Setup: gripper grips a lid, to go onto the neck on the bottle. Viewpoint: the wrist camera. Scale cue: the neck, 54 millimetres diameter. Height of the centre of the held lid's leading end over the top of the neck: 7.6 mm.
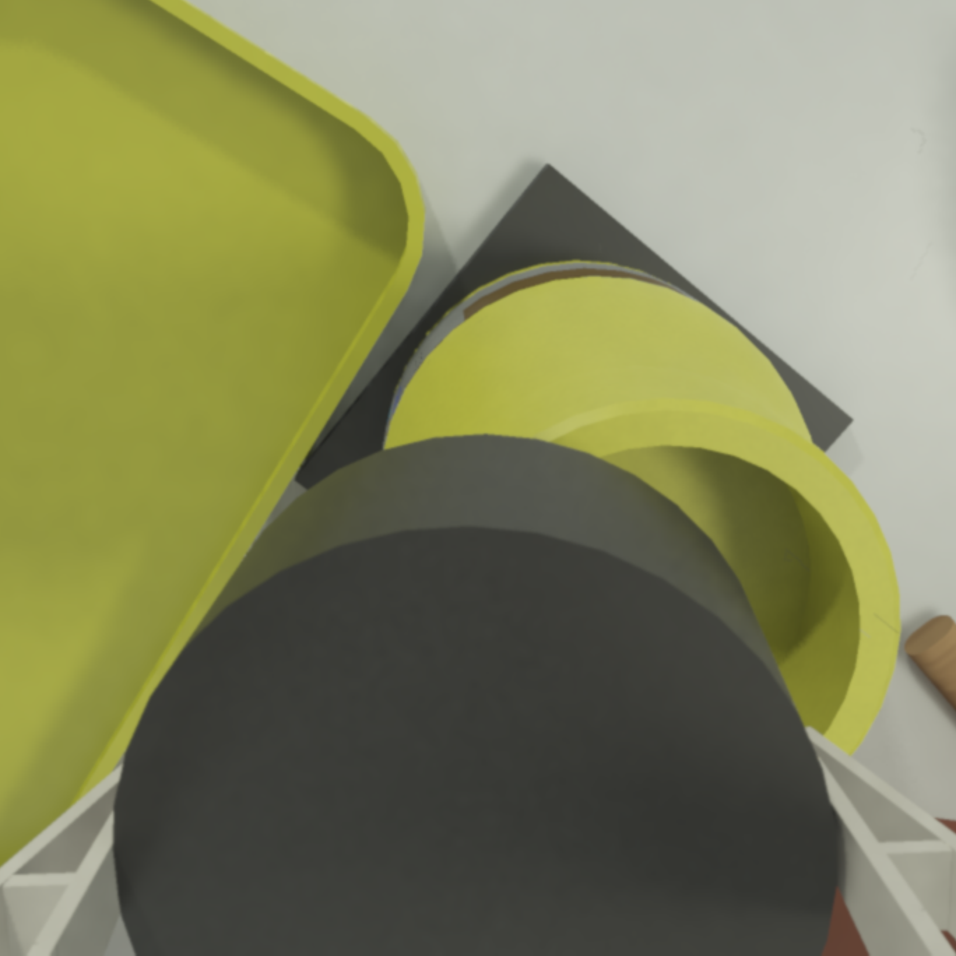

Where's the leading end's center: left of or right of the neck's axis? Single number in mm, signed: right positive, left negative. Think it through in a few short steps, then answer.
Leading end at (484, 707), neck at (660, 640)
Gap along the axis ≈ 7.6 mm
Pushed straight on, it lands at (481, 676)
Its miss has a component of 182.2 px left
Scale that way ≈ 9.12 px/mm
Offset = 182.2 / 9.12 = 20.0 mm
So: -20.0
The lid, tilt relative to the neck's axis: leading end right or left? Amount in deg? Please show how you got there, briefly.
Leading end at (484, 707)
20 mm back along its center line: (475, 809)
If it were straight, that would be at (493, 808)
The difference has a component of 18.1 px left
At about 11.27 px/mm, that's 18.1 / 11.27 = 1.6 mm
Its rear end leans asin(1.6 / 20) = 5° that way, so its leading end points right
So: 5° right
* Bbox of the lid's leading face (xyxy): [205, 434, 768, 954]
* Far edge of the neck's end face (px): (710, 844)
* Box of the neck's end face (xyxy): [424, 410, 893, 852]
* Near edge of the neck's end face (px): (605, 419)
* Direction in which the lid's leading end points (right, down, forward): [0.05, -0.23, 0.97]
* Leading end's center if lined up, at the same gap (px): (673, 669)
